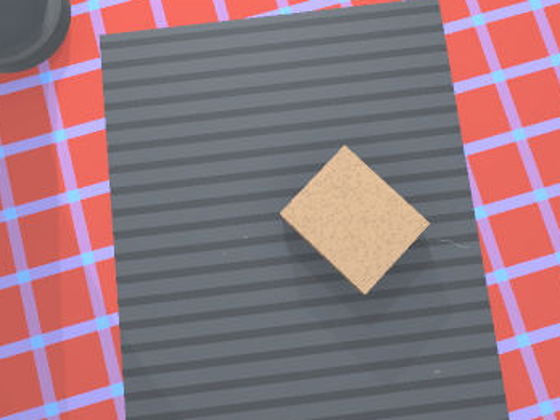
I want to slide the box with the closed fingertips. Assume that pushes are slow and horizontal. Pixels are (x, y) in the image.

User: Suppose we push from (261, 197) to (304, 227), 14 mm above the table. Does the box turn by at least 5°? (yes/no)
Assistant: yes
